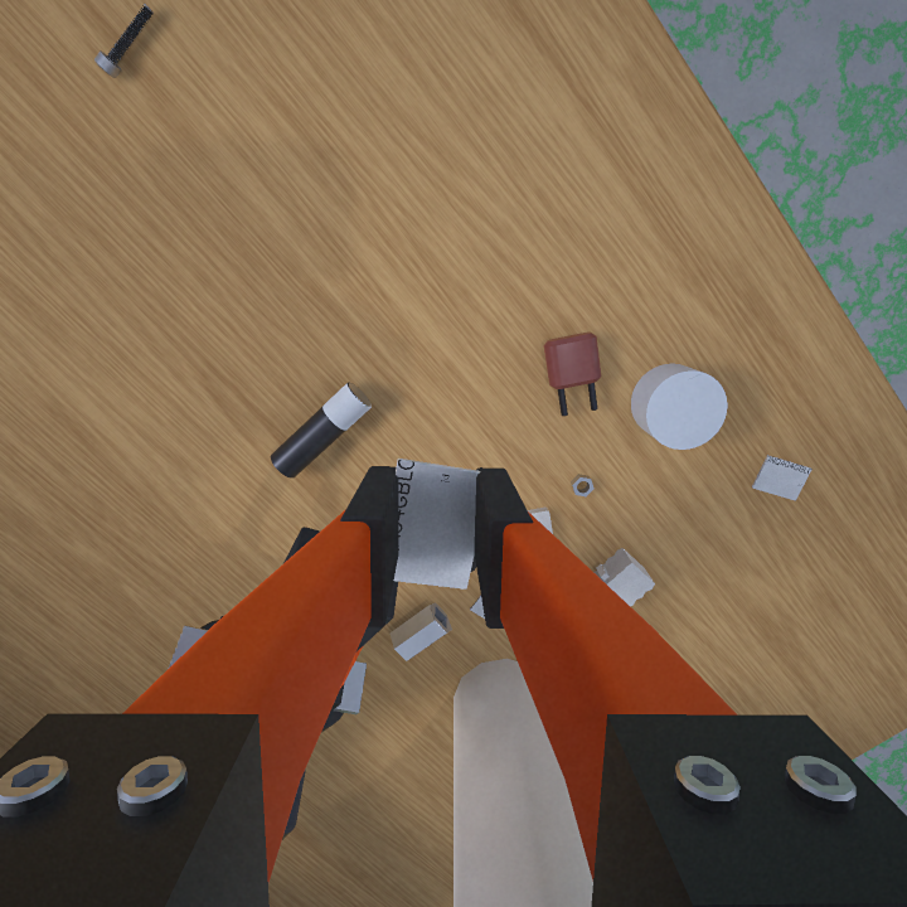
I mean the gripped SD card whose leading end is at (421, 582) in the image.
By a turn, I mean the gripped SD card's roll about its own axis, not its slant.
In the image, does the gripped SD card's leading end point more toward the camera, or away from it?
Away

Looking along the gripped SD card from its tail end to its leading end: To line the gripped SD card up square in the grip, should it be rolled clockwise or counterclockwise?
Clockwise

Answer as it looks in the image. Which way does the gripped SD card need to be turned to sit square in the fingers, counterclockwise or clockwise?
Clockwise

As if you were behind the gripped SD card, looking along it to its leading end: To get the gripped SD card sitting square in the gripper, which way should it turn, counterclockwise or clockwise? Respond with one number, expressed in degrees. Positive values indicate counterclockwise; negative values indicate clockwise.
-8
